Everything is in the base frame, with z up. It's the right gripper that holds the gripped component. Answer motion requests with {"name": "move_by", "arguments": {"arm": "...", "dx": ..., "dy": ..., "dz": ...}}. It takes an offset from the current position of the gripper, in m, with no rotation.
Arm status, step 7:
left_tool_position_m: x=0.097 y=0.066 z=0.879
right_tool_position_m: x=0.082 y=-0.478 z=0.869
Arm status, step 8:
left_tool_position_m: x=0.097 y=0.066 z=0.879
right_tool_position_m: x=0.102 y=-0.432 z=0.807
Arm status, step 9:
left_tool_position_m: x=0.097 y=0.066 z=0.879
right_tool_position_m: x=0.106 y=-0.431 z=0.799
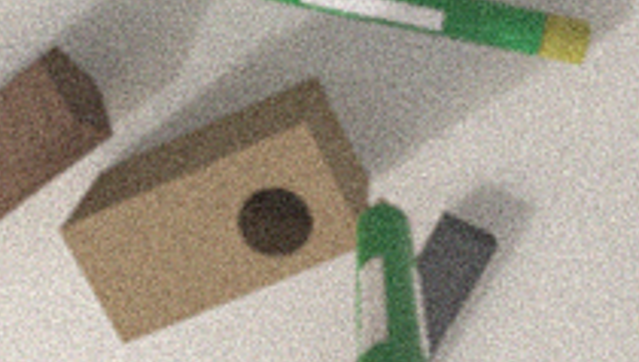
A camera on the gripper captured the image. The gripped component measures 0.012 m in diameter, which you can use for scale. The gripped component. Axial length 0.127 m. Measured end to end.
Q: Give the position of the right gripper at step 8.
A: x=0.102 y=-0.432 z=0.807
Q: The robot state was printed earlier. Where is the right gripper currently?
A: x=0.106 y=-0.431 z=0.799
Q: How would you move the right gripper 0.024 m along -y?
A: {"name": "move_by", "arguments": {"arm": "right", "dx": 0.000, "dy": -0.024, "dz": 0.000}}
